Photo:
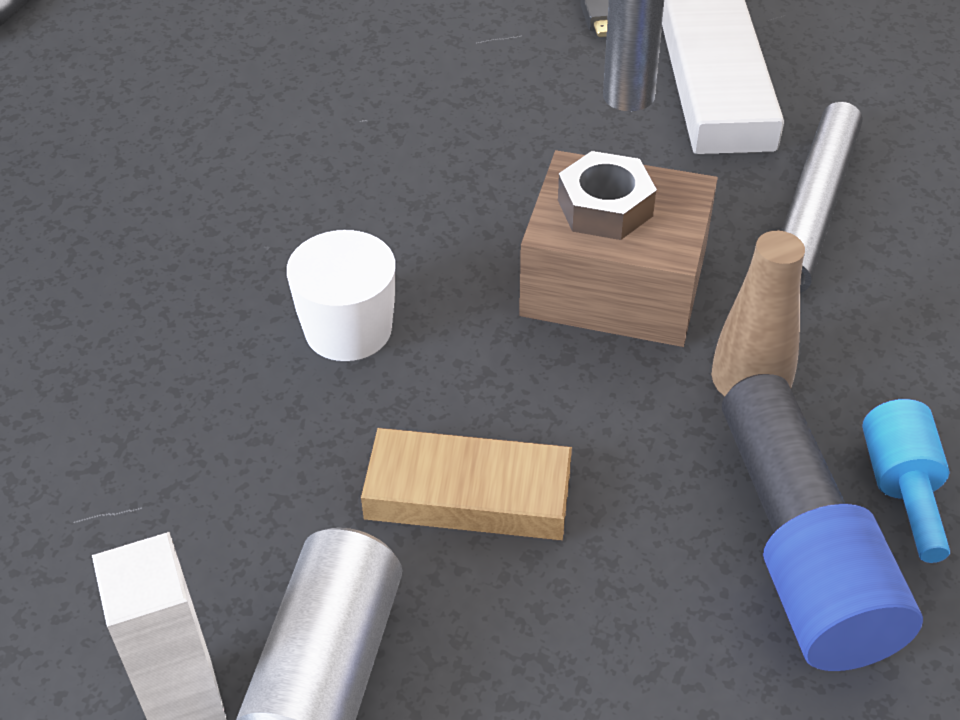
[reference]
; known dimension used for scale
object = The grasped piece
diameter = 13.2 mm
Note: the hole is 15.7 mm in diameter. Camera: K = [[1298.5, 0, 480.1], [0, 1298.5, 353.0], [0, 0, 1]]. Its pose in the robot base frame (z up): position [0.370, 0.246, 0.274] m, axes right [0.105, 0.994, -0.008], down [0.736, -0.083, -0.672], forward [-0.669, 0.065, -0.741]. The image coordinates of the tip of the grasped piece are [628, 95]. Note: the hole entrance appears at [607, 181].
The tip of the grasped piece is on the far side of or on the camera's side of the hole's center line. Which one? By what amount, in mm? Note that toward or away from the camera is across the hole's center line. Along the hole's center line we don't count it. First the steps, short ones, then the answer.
Tip at [628, 95], hole at [607, 181]
Gap along the axis ≈ 35.8 mm
Pushed straight in, it lands at [618, 202]
Its miss has a component of 19.6 px towards the camera
Scale that way ≈ 2.37 px/mm
Offset = 19.6 / 2.37 = 8.3 mm
=> camera's side, 8.3 mm
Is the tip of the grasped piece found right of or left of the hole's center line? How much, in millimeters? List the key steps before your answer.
Tip at [628, 95], hole at [607, 181]
Gap along the axis ≈ 35.8 mm
Pushed straight in, it lands at [618, 202]
Its miss has a component of 13.3 px right
Scale that way ≈ 3.64 px/mm
Offset = 13.3 / 3.64 = 3.7 mm
=> right, 3.7 mm
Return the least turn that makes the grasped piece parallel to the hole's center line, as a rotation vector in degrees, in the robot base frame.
[-1, 0, 0]
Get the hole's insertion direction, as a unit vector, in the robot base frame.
[0.00, 0.00, -1.00]
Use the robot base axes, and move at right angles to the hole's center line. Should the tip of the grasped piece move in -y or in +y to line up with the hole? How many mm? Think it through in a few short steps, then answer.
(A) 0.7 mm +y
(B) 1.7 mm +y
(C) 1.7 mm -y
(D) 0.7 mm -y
Move right ≈ -3.7 mm, along [0.23, 0.97, 0.00]
Move away from the camera ≈ 8.3 mm, along [-0.97, 0.23, 0.00]
y: -3.7 × 0.97 + 8.3 × 0.23 = -1.7 mm
=> C
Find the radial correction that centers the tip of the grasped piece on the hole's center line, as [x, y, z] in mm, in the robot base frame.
[-8.9, -1.7, 0.0]
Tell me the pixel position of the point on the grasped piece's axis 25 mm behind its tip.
[635, 10]
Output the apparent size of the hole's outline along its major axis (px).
57 px
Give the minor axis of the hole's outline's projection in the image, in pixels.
37 px
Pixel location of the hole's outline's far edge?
[609, 163]
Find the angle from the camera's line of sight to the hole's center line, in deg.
50°
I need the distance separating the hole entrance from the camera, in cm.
36.6 cm
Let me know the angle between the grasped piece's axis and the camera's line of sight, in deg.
53°
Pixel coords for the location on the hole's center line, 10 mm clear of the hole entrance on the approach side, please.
[609, 153]
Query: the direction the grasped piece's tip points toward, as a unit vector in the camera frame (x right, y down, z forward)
[0.02, 0.66, 0.75]
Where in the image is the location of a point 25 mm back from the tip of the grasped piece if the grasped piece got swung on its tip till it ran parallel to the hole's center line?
[637, 9]
